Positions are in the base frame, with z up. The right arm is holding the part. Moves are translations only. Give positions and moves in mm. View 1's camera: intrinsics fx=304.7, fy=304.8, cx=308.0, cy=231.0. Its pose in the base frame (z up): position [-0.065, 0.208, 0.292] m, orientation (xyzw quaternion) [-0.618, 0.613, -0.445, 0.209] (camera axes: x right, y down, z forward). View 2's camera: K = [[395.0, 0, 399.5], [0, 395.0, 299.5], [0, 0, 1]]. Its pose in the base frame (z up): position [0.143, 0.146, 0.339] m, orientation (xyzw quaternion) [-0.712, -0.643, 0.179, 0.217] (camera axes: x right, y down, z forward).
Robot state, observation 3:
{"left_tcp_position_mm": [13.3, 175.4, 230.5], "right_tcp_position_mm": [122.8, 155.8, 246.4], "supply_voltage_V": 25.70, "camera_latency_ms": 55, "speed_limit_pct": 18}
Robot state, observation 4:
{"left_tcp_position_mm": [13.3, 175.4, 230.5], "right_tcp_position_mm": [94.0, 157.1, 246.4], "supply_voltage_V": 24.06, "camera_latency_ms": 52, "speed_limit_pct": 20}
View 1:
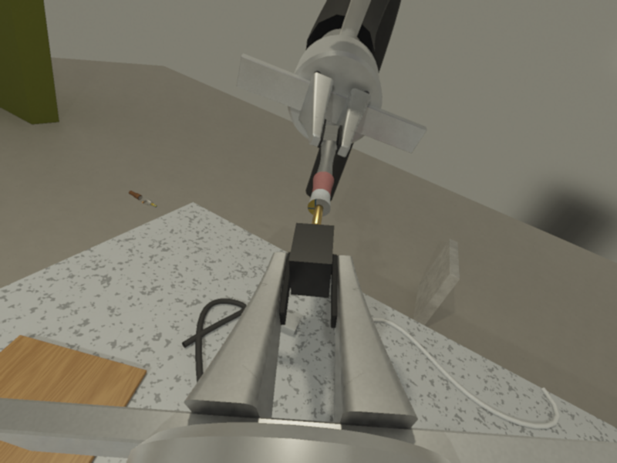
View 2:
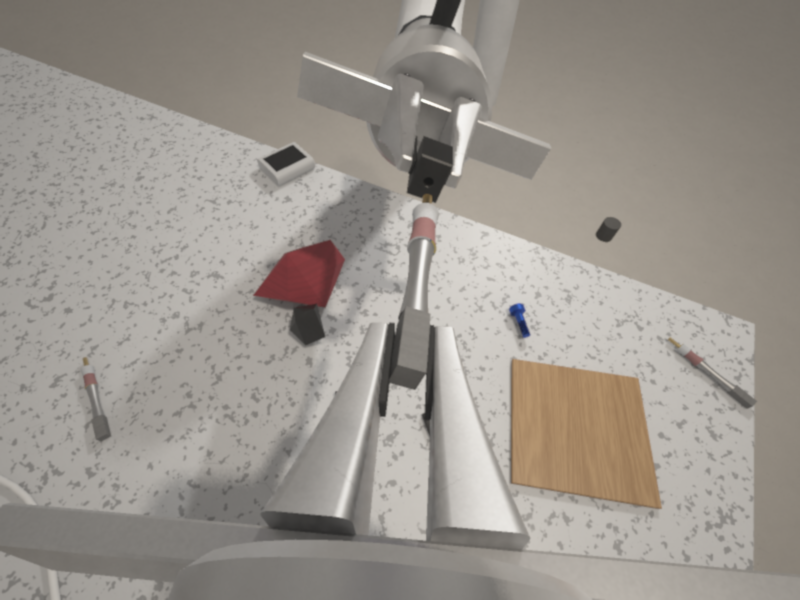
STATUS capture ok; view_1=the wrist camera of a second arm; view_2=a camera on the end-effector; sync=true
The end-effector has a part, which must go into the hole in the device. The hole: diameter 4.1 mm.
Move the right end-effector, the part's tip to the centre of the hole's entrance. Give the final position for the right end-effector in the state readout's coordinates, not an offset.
[84.3, 159.0, 245.6]
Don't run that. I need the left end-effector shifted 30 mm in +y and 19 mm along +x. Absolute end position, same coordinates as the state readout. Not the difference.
[32.3, 205.4, 230.5]
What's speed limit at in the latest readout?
20%
